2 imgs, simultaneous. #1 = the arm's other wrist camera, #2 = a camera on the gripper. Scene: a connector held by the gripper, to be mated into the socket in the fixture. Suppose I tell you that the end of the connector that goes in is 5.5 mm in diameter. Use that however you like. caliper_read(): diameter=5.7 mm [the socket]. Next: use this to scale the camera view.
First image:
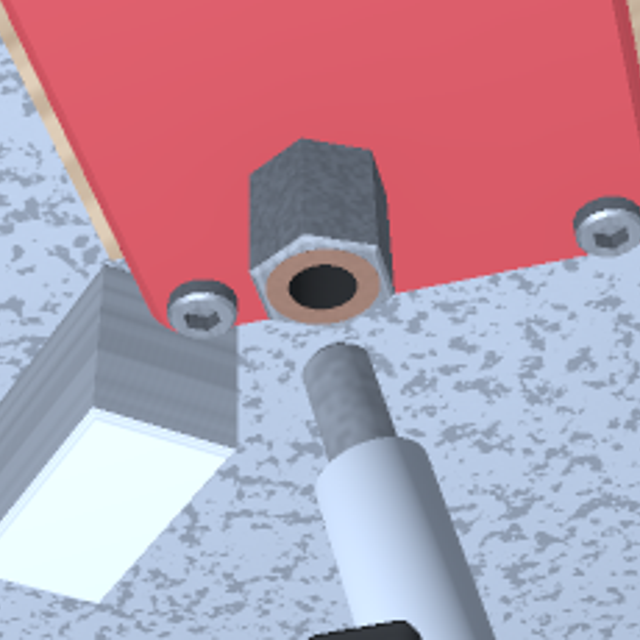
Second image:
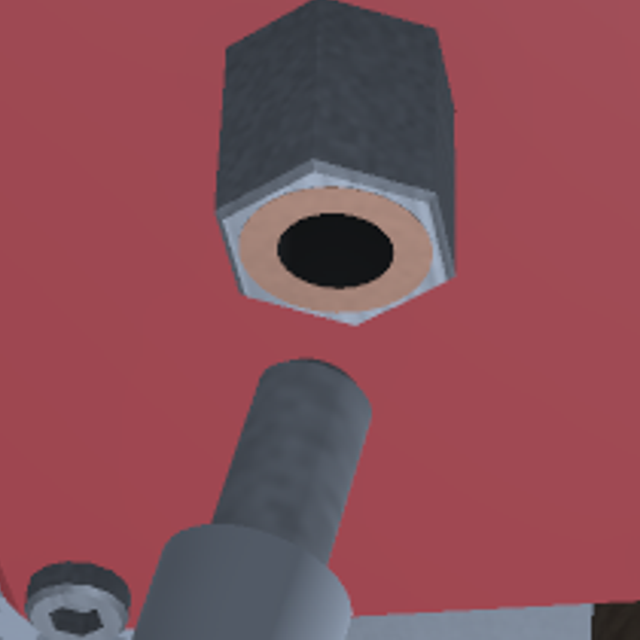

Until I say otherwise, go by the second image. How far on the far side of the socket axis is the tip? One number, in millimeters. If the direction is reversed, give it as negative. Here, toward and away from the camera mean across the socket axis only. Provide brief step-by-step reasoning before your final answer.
The second image: tip at (319, 385), socket at (335, 250)
The first image: tip at (332, 359), socket at (322, 287)
Let g be the gap along the axis, d the offset away from the second image's camera, and s the offset to the right in the second image
s ≈ -0.5 mm
In the second image it looks 6.2 mm out along the axis: 0.78 g + 0.63 d = 6.2
In the first image it looks 5.6 mm out along the axis: 0.78 g - 0.63 d + 0.01 s = 5.6
Solving: g = 7.6 mm, d = 0.5 mm
So: 0.5
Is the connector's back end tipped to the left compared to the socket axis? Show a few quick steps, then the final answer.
Tip at (319, 385)
10 mm back along its center line: (261, 567)
If it were straight, that would be at (312, 574)
The difference has a component of 51.4 px to the left
At about 22.56 px/mm, that's 51.4 / 22.56 = 2.3 mm
Its back end leans asin(2.3 / 10) = 13° that way, so its tip points to the right
So: Yes
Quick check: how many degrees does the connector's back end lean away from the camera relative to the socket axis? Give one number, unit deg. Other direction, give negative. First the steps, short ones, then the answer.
If it were straight, the connector would be seen about 54° from end-on
It's seen about 55° from end-on
Its back end leans 55 - 54 = 1° further from the camera, so its tip points nearer to the camera
So: 1
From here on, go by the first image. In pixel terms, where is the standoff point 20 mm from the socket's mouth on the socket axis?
(332, 504)
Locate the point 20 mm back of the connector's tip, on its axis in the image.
(408, 583)
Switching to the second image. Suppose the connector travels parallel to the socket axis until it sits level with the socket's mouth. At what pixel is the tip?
(324, 255)
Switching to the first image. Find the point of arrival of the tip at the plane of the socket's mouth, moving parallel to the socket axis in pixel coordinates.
(329, 283)
